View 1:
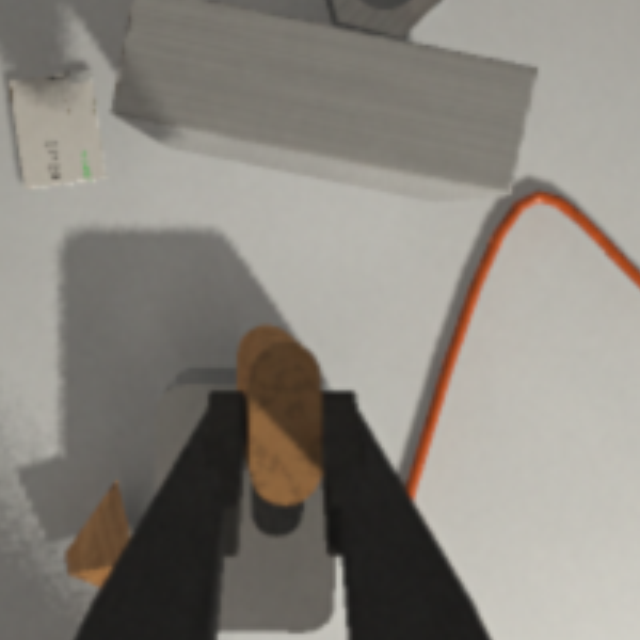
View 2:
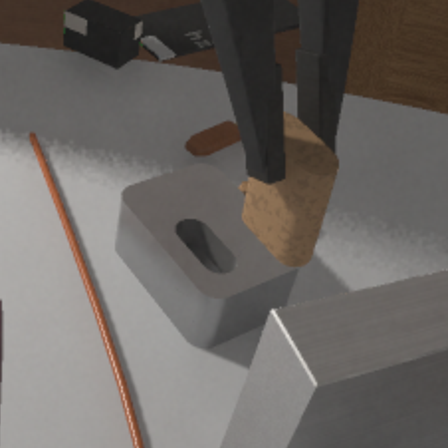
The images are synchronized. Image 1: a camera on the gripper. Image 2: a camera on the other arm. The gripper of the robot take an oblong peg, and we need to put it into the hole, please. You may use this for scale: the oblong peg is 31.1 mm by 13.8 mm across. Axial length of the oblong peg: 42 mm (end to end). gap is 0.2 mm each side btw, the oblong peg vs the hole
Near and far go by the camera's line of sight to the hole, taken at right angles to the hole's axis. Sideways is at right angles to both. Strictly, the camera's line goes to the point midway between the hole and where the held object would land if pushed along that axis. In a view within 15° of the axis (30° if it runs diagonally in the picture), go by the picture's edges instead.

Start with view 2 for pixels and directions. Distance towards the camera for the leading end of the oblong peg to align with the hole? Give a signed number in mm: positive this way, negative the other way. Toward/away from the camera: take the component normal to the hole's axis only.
-18.3
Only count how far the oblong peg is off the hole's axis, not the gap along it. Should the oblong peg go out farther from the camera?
Yes
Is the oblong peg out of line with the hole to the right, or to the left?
right
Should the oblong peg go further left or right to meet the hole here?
left
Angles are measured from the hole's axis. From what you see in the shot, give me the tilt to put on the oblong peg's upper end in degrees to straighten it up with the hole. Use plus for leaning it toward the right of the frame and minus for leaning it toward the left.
2°
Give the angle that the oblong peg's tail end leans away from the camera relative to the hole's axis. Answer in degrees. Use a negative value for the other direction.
-6
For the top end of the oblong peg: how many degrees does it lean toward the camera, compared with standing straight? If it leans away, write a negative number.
+6°
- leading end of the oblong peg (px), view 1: [266, 390]
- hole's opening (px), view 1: [277, 479]
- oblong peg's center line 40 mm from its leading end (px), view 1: [284, 421]
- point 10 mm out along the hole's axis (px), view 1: [277, 490]
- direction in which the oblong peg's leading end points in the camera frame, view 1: [-0.10, -0.02, 0.99]
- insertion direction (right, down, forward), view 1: [0.00, -0.05, 1.00]
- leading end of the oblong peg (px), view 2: [276, 234]
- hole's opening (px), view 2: [205, 245]
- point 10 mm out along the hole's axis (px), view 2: [210, 226]
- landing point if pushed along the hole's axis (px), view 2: [257, 295]
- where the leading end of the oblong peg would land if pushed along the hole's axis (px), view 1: [268, 369]
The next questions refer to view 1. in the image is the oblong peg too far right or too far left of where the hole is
too far left
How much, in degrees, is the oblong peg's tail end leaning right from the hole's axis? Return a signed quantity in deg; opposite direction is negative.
6
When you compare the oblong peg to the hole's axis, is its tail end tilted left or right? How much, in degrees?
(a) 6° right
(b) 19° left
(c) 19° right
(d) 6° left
a
